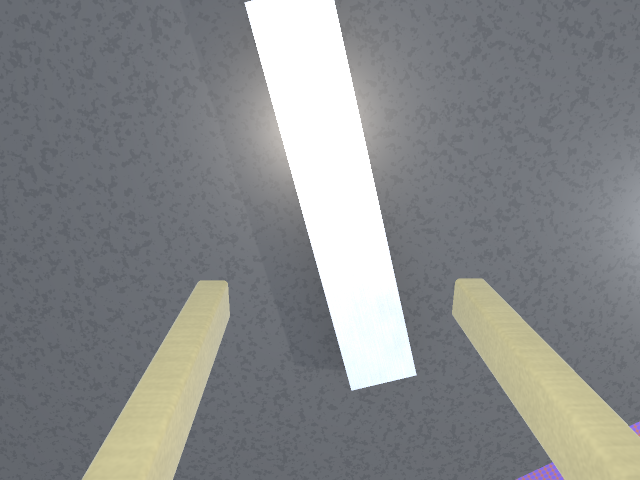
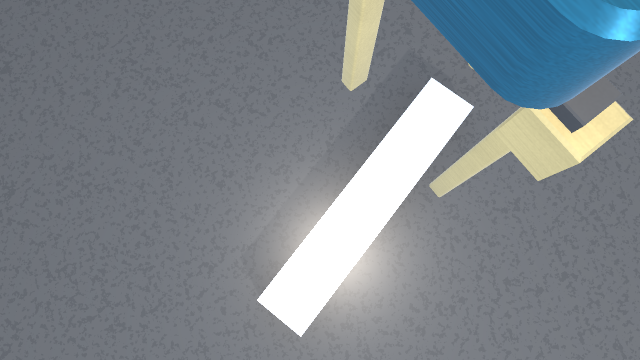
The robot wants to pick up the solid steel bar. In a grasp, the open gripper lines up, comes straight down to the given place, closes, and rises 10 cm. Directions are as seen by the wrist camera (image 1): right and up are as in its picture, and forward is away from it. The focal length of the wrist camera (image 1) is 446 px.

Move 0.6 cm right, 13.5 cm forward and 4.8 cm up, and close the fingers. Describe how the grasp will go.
It swings in the fingers, since they grip too far from its center of mass.

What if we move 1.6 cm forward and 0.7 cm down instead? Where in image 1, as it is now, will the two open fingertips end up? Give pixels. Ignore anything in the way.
(240, 312) and (437, 310)

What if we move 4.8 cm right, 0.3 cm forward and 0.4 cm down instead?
(399, 311) and (614, 309)

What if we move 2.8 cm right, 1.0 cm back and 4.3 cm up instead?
(331, 137) and (571, 138)

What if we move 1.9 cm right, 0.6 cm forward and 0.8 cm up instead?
(296, 267) and (507, 266)
